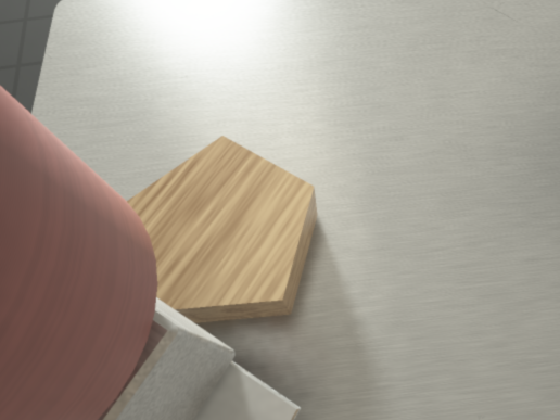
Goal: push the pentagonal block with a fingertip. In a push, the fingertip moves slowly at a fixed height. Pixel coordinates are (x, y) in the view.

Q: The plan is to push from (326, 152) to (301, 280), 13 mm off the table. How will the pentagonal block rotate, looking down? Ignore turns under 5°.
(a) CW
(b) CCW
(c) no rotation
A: a
